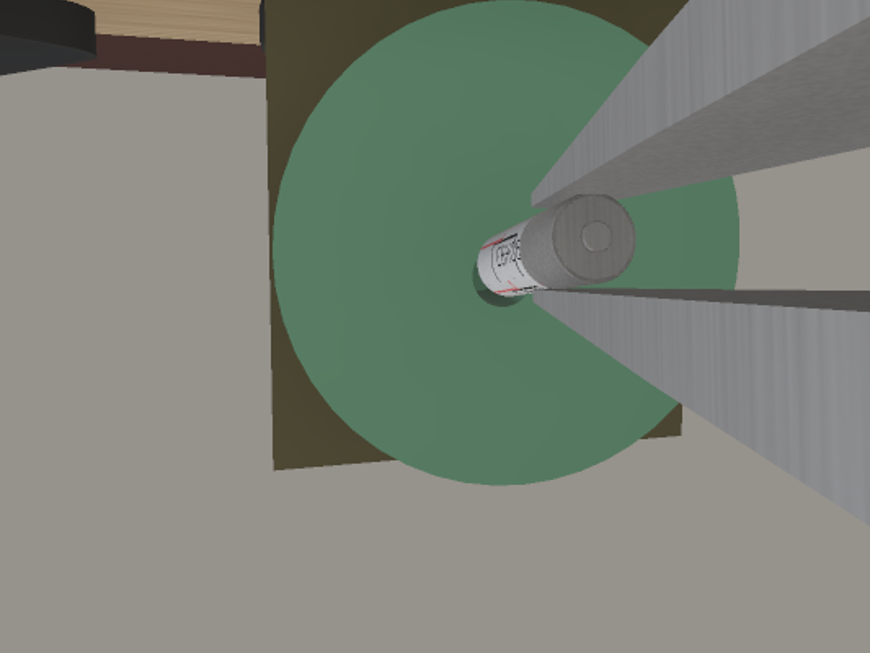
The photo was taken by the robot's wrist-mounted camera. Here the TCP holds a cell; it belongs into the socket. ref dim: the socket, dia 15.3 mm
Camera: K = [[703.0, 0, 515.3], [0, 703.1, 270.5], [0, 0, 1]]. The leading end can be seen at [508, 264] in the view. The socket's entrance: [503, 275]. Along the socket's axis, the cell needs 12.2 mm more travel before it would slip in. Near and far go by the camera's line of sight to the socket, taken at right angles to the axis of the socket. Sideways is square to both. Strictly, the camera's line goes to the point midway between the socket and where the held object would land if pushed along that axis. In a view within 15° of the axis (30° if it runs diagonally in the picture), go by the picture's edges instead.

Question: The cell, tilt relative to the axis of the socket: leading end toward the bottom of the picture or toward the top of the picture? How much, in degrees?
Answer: down, 9.7 degrees
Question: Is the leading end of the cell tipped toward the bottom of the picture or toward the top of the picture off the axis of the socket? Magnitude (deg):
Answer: down, 9.7 degrees
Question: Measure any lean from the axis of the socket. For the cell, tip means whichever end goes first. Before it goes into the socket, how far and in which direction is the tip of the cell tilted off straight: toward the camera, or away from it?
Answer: 4.0° away from the camera
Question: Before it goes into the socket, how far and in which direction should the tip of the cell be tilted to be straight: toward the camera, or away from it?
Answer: 4.0° toward the camera
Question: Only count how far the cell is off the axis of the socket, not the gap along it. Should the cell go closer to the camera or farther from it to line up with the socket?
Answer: Farther
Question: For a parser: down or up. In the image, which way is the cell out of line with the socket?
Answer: up
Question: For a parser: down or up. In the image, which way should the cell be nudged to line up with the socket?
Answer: down
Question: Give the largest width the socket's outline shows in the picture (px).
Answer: 64 px
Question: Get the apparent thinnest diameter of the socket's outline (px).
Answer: 60 px
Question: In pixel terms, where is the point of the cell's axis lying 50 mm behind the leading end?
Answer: [594, 237]
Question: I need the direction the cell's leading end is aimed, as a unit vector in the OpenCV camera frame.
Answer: [-0.28, 0.07, 0.96]
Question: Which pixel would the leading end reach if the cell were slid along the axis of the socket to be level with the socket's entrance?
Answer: [494, 259]
